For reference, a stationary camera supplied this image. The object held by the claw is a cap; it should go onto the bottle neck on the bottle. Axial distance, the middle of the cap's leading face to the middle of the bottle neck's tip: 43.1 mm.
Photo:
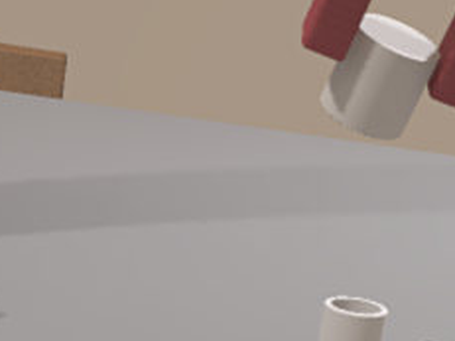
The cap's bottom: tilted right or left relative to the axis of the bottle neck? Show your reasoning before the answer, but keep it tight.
Bottom at x=361, y=115
20 mm back along its center line: x=397, y=38
If it were straight, that would be at x=375, y=26
The difference has a component of 23.8 px right
At about 4.61 px/mm, that's 23.8 / 4.61 = 5.2 mm
Its upper end leans asin(5.2 / 20) = 15° that way, so its bottom points left
Answer: Left

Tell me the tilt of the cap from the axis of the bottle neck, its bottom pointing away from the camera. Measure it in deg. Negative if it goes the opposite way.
16
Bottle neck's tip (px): x=356, y=306
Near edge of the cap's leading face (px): x=354, y=132
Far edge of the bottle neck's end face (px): x=357, y=297
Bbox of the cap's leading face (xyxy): [319, 91, 401, 140]
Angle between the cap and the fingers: 0°
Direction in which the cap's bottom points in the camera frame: [-0.45, 0.80, 0.39]
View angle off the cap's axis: 68°
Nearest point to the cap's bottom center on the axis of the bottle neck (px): x=387, y=121
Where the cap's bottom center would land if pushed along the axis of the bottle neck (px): x=331, y=300
